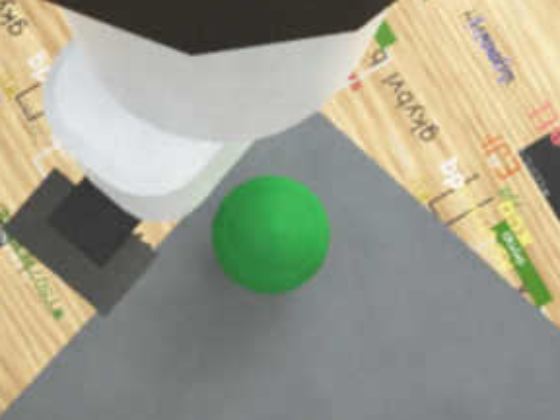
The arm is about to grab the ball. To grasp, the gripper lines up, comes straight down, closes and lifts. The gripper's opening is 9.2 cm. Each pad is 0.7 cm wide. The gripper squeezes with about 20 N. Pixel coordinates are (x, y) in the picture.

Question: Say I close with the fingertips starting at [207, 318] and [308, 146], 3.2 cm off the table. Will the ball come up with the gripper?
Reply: Yes.
